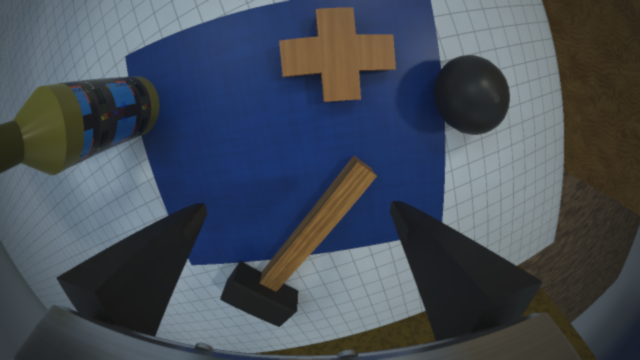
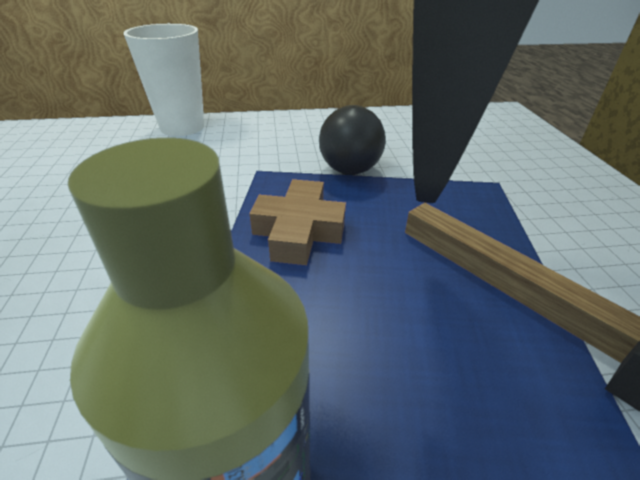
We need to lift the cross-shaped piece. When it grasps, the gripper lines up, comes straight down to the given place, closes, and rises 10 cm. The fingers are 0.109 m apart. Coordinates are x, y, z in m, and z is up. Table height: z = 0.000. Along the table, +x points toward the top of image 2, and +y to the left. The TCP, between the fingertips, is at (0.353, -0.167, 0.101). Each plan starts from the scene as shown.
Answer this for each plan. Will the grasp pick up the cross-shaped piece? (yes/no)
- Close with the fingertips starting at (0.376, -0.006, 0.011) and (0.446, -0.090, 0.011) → no
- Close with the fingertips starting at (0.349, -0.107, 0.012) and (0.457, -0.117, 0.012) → yes
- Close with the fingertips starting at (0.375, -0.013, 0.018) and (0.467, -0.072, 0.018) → no
